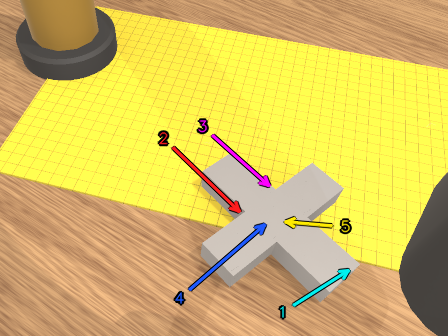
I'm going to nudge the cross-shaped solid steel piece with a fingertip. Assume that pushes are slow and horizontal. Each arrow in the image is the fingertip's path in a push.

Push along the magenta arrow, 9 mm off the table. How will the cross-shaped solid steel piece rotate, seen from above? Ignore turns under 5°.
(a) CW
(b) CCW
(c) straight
c
